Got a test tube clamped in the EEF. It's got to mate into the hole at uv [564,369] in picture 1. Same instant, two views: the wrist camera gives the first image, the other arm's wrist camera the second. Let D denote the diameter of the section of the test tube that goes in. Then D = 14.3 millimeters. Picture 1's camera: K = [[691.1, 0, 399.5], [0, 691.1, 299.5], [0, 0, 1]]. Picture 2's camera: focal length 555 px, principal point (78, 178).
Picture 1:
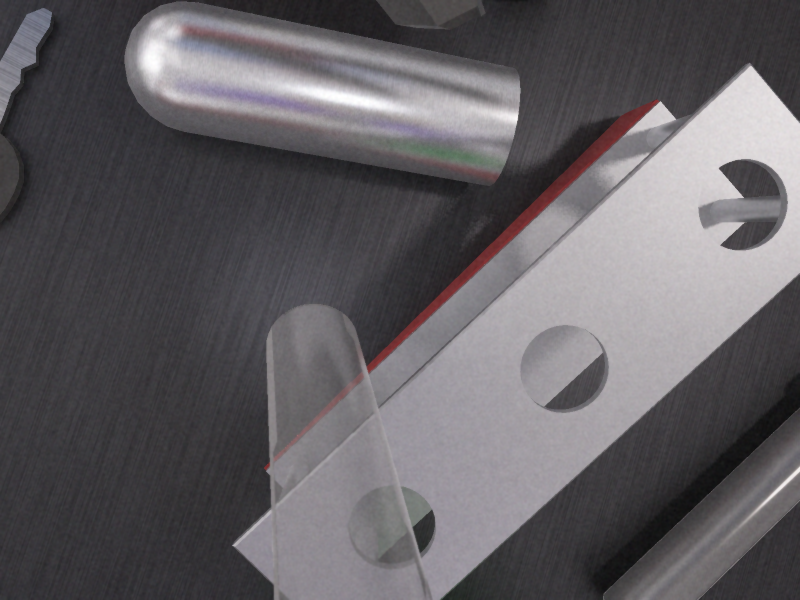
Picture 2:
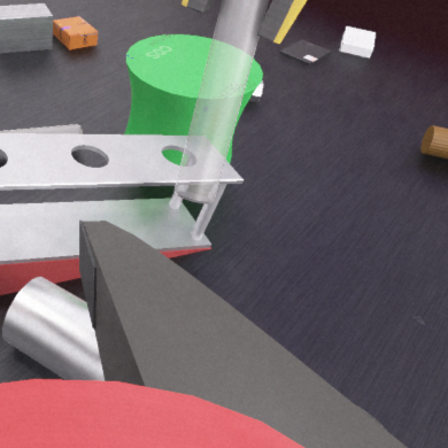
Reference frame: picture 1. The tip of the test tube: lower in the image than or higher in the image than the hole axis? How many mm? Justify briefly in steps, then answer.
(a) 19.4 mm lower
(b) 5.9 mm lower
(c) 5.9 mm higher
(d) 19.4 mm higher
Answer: Leading end at (312, 342), hole at (564, 369)
Gap along the axis ≈ 5.6 mm
Pushed straight in, it lands at (315, 336)
Its miss has a component of 34.4 px toward the top of the picture
Scale that way ≈ 5.87 px/mm
Offset = 34.4 / 5.87 = 5.9 mm
So: c
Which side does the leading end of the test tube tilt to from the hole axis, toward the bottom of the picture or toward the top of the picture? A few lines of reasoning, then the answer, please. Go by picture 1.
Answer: Leading end at (312, 342)
30 mm back along its center line: (330, 460)
If it were straight, that would be at (287, 386)
The difference has a component of 79.1 px toward the bottom of the picture
At about 8.29 px/mm, that's 79.1 / 8.29 = 9.5 mm
Its tail end leans asin(9.5 / 30) = 18° that way, so its leading end points toward the top of the picture
So: up
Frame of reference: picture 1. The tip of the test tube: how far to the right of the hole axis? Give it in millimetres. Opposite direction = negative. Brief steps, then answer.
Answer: Leading end at (312, 342), hole at (564, 369)
Gap along the axis ≈ 5.6 mm
Pushed straight in, it lands at (315, 336)
Its miss has a component of 249.4 px to the left
Scale that way ≈ 5.94 px/mm
Offset = 249.4 / 5.94 = 42.0 mm
So: -42.0
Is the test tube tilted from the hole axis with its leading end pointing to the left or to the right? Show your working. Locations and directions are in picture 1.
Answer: Leading end at (312, 342)
30 mm back along its center line: (330, 460)
If it were straight, that would be at (287, 386)
The difference has a component of 40.3 px to the right
At about 8.54 px/mm, that's 40.3 / 8.54 = 4.7 mm
Its tail end leans asin(4.7 / 30) = 9° that way, so its leading end points to the left
So: left
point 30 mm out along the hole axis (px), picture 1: (628, 419)
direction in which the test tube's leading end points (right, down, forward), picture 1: [-0.19, -0.42, 0.89]
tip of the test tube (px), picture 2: (193, 197)
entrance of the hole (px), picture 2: (90, 156)
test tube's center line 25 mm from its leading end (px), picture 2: (211, 128)
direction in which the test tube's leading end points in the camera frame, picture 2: [-0.20, 0.95, 0.24]
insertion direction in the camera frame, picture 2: [-0.22, 0.79, 0.57]
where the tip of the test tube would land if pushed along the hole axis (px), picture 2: (188, 209)
